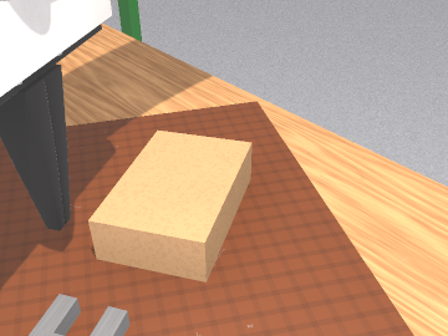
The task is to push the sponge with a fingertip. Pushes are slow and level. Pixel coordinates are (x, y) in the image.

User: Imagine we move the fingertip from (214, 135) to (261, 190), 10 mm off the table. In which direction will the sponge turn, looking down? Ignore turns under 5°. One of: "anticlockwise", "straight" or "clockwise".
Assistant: clockwise
